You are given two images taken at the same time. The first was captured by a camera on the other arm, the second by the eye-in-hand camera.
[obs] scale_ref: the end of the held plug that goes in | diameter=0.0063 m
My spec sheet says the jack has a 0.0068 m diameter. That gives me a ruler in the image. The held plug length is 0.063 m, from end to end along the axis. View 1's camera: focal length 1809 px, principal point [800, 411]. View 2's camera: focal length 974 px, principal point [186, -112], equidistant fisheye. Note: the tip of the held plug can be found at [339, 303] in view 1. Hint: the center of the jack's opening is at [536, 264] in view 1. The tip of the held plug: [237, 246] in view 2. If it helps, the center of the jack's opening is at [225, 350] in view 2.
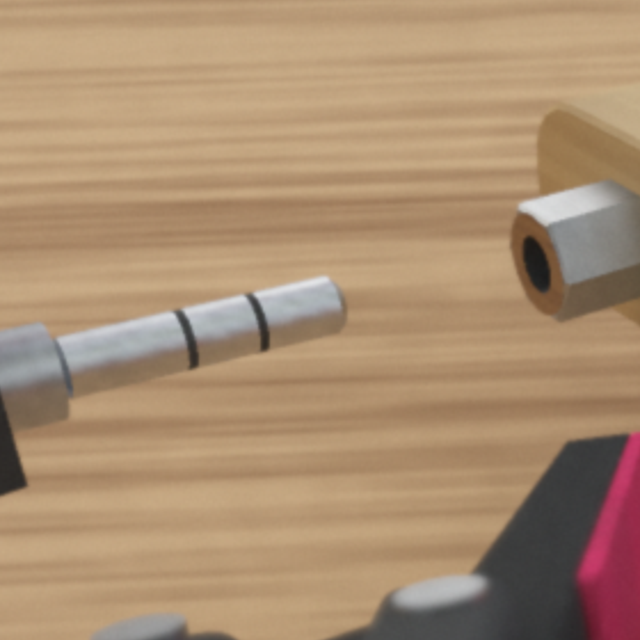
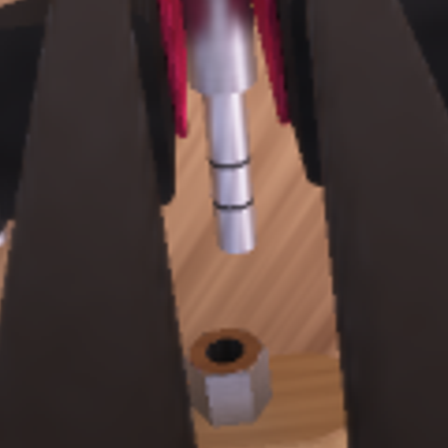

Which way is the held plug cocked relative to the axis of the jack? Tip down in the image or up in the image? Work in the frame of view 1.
down
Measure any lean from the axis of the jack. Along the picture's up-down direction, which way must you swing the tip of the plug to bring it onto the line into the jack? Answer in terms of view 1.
Upward
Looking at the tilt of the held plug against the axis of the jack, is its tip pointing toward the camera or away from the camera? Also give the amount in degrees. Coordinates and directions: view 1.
0°
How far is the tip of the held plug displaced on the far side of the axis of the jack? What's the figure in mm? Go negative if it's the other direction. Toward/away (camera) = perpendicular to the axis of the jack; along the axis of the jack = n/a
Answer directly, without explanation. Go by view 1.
+3.4
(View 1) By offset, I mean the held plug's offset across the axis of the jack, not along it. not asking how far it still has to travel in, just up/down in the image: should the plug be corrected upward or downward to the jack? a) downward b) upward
a
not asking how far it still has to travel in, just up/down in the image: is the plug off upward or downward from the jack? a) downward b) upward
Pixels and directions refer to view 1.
b
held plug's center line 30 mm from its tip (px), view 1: [53, 371]
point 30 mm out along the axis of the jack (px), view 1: [282, 338]
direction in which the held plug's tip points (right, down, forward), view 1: [0.82, -0.26, 0.51]
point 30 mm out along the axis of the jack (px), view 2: [207, 205]
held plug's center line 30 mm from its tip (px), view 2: [222, 78]
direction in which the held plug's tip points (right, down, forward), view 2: [0.09, 0.96, 0.27]
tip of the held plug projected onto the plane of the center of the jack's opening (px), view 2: [248, 349]
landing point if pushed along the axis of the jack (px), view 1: [520, 251]
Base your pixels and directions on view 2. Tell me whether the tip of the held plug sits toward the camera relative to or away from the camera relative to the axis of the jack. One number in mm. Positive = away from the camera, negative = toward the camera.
-0.4
